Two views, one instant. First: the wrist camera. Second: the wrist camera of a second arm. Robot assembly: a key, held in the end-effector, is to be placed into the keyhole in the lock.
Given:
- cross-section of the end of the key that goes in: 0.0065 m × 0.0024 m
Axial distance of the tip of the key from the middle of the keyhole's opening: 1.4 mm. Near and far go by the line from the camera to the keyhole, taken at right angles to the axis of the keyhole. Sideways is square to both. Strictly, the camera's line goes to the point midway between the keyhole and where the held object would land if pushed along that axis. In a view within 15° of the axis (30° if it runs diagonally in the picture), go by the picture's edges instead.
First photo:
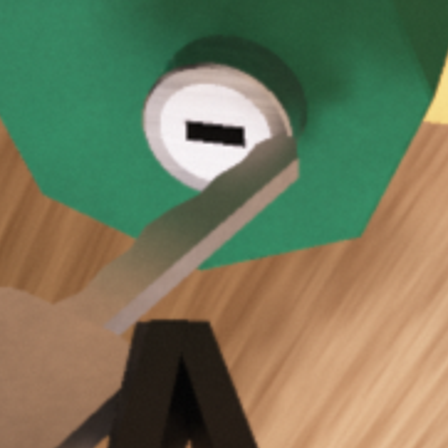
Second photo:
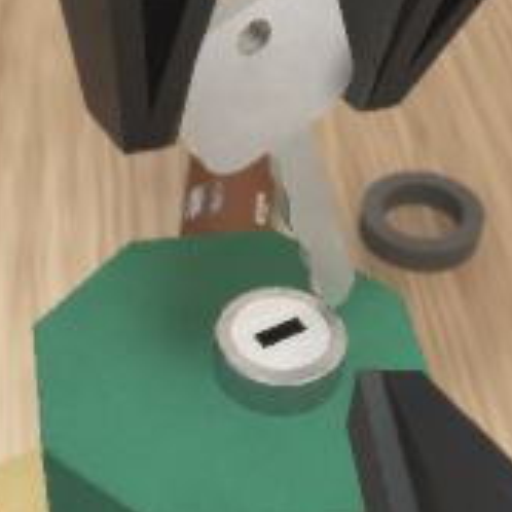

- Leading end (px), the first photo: (288, 145)
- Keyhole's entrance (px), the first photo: (215, 133)
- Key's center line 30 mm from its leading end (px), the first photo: (97, 305)
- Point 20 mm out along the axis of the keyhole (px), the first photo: (149, 248)
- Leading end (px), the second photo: (333, 298)
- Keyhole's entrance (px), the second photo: (280, 332)
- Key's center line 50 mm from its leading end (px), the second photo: (241, 20)
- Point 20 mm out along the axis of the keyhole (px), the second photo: (292, 217)
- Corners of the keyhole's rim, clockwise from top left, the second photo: (252, 335), (296, 316), (308, 329), (263, 349)
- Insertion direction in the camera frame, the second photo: [0.04, 0.69, 0.73]
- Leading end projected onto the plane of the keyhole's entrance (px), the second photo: (332, 305)
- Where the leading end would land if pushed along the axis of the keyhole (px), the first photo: (291, 138)
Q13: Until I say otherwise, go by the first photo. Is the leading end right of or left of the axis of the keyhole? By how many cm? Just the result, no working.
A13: Right, 0.74 cm
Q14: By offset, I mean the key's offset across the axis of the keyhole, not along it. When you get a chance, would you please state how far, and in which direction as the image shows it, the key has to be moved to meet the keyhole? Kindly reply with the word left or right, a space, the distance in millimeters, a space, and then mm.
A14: left 7.4 mm
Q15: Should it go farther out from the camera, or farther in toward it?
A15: Farther out from the camera, 4.2 mm.
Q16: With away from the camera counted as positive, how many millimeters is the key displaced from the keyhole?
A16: -4.2 mm
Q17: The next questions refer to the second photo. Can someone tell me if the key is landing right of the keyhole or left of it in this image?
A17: It's landing right of it.
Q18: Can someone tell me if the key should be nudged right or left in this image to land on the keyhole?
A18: It should be nudged left.
